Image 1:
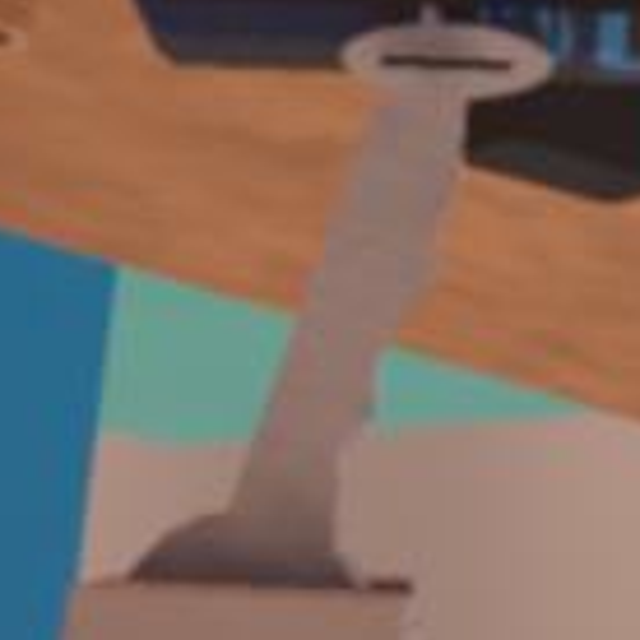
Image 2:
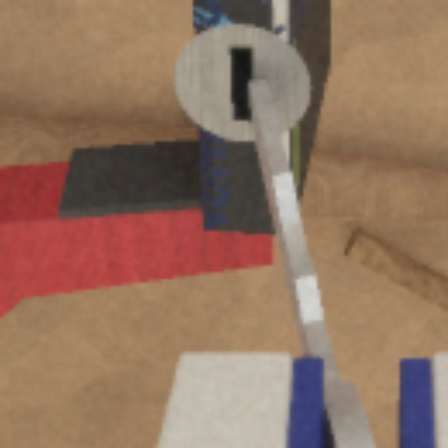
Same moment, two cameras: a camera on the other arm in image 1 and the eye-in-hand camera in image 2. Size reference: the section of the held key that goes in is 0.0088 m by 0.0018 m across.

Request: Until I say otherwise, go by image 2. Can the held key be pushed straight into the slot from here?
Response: Not yet. Tilt the held key's back end 24° left and 13° towards the camera, pivoting on its tip. Move the held key 1.7 mm left and 0.7 mm away from the camera. Then slide it straight in.
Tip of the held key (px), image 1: x=448, y=82
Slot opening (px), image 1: x=446, y=62
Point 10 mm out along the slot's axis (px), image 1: x=440, y=200
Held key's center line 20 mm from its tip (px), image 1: x=352, y=347
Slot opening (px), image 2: x=242, y=84
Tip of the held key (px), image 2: x=257, y=88
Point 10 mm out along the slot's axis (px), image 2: x=223, y=142
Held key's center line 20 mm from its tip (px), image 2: x=296, y=258
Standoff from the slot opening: 0.9 mm
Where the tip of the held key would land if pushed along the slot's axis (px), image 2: x=258, y=83
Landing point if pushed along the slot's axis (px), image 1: x=449, y=71
